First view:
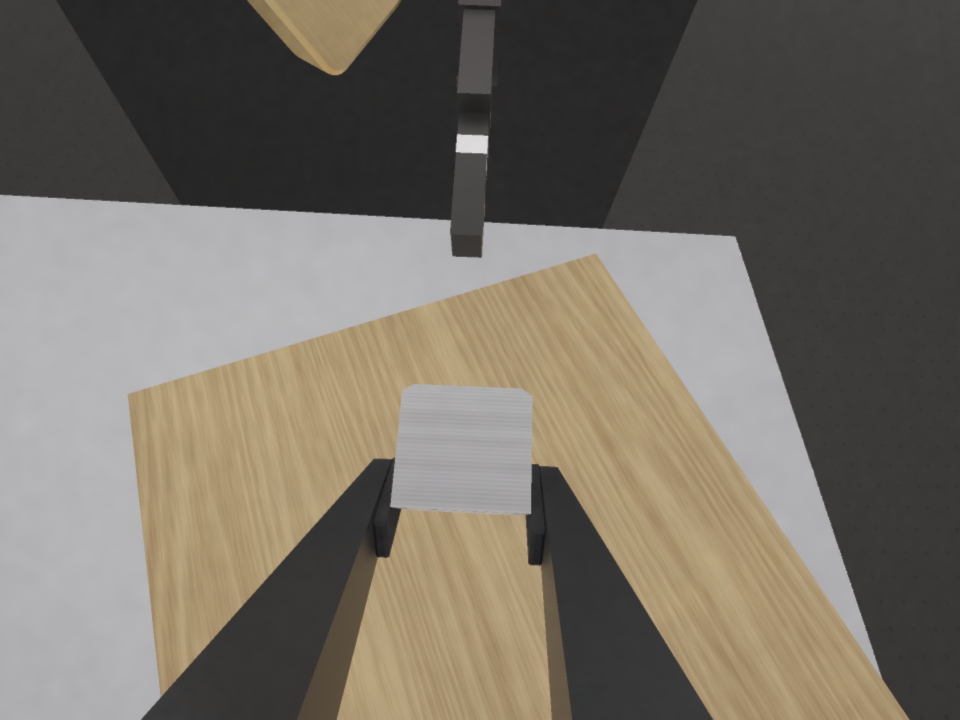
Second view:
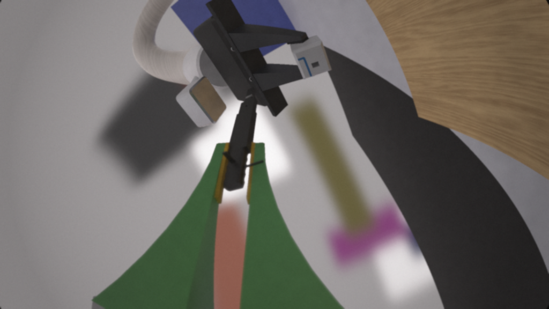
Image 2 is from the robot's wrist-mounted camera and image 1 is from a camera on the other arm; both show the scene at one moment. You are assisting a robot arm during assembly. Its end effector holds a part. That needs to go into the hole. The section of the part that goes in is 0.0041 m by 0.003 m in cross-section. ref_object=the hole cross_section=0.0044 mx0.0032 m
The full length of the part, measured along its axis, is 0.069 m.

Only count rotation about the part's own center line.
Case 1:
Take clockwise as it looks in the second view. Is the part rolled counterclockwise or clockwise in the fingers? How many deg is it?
counterclockwise, 26°
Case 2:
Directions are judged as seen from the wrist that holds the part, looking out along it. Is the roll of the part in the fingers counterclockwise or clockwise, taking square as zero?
counterclockwise
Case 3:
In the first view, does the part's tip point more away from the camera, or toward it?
toward
